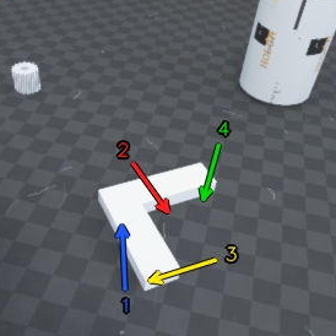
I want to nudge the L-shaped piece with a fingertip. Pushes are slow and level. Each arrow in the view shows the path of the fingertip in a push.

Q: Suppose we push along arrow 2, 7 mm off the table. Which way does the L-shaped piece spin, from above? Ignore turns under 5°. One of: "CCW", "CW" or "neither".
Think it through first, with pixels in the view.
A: The push goes from (133, 163) to (167, 211).
In the view, it goes mostly down.
The center of mass is at (152, 211).
The push's line passes right of the center of mass.
Pushing down, right of the center of mass, turns it clockwise.
Answer: CW
